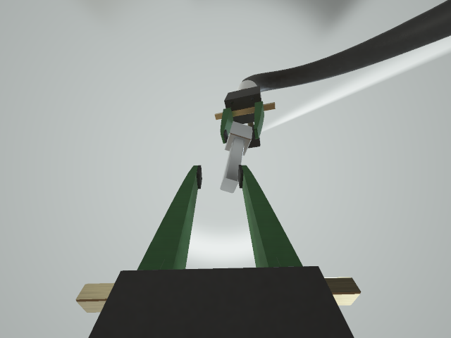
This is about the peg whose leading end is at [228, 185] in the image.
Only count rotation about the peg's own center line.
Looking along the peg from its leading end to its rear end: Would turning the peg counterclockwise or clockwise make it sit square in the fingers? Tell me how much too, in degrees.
Counterclockwise, 28°
